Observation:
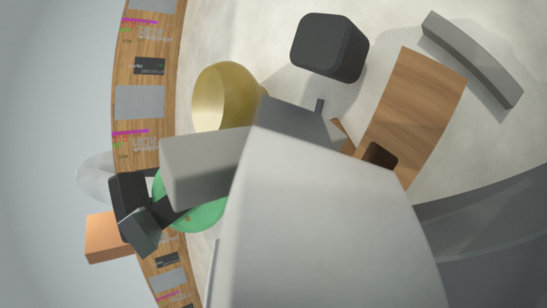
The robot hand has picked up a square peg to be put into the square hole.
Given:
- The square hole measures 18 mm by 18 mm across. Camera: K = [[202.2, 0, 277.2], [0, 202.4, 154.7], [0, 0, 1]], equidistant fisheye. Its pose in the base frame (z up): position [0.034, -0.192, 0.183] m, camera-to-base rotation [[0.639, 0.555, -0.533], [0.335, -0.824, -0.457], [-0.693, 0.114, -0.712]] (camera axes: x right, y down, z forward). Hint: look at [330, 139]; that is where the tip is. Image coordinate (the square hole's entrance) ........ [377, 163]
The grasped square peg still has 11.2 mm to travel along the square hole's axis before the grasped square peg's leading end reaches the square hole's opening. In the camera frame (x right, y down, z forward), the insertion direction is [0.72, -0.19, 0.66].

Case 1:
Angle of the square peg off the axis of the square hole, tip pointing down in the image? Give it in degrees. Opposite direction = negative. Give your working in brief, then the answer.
Tip at [330, 139]
50 mm back along its center line: [249, 157]
If it were straight, that would be at [251, 159]
The difference has a component of 2.5 px up in the image
At about 2.89 px/mm, that's 2.5 / 2.89 = 0.9 mm
Its tail end leans asin(0.9 / 50) = 1° that way, so its tip points down in the image
Answer: 1
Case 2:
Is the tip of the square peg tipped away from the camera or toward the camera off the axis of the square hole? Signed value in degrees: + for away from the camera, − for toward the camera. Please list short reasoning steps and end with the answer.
If it were straight, the square peg would be seen about 33° from end-on
It's seen about 34° from end-on
Its tail end leans 34 - 33 = 1° away from the camera, so its tip points toward the camera
Answer: -1
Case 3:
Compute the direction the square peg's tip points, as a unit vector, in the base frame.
[0.02, 0.10, -1.00]
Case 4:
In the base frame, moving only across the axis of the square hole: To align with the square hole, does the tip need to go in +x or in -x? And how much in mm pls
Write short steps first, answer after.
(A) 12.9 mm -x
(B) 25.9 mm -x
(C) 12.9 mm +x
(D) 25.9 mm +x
Move down in the image ≈ 21.3 mm, along [0.81, -0.58, -0.06]
Move away from the camera ≈ -14.6 mm, along [-0.59, -0.81, -0.08]
x: 21.3 × 0.81 + -14.6 × -0.59 = 25.9 mm
Answer: D
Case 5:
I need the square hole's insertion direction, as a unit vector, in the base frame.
[0.00, 0.10, -1.00]
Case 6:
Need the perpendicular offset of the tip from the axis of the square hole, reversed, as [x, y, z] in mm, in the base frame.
[25.8, -0.6, -0.1]
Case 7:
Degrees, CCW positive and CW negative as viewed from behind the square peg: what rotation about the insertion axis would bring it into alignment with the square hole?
8°
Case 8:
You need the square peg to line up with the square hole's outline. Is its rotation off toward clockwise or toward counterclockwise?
It's off toward clockwise.
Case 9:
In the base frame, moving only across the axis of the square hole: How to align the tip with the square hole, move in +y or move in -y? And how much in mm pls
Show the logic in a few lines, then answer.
Move down in the image ≈ 21.3 mm, along [0.81, -0.58, -0.06]
Move away from the camera ≈ -14.6 mm, along [-0.59, -0.81, -0.08]
y: 21.3 × -0.58 + -14.6 × -0.81 = -0.5 mm
Answer: -y, 0.5 mm
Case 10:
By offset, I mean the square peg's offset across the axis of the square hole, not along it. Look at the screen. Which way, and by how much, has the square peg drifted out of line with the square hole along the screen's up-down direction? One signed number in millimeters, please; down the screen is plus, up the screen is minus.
-21.3 mm
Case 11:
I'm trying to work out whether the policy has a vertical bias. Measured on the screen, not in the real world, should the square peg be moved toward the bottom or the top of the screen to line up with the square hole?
Bottom
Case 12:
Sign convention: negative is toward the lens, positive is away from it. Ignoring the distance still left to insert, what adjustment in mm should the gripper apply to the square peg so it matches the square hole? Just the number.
-14.6
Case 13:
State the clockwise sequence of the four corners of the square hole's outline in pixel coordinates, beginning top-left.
[371, 139], [400, 159], [382, 186], [356, 167]
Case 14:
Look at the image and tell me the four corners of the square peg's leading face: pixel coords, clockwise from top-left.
[327, 118], [347, 137], [332, 158], [314, 140]
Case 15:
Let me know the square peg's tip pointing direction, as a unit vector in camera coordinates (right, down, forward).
[0.73, -0.18, 0.65]
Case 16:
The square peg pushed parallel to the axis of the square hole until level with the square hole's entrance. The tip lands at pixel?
[340, 136]
